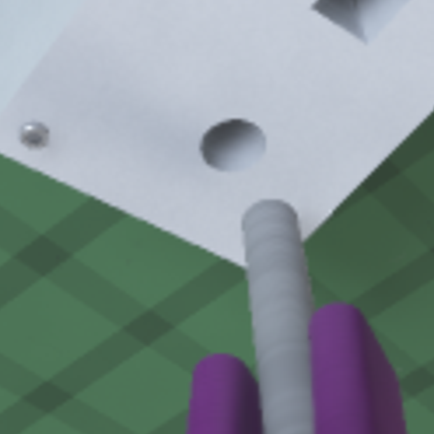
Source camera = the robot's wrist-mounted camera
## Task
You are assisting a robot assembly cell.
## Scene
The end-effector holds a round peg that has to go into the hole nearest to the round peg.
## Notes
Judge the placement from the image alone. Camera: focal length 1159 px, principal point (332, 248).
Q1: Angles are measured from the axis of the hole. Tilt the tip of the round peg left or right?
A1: Left
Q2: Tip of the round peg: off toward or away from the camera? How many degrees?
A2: Away, 9°
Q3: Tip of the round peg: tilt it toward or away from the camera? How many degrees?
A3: Toward, 9°
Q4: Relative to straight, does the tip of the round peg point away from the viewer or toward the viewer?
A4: away
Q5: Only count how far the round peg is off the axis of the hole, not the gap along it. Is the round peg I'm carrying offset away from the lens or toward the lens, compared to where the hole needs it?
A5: It's offset away from the lens.
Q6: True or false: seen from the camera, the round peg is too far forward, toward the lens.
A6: False
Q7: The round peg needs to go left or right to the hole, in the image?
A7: Left
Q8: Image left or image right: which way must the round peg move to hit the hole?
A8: Image left
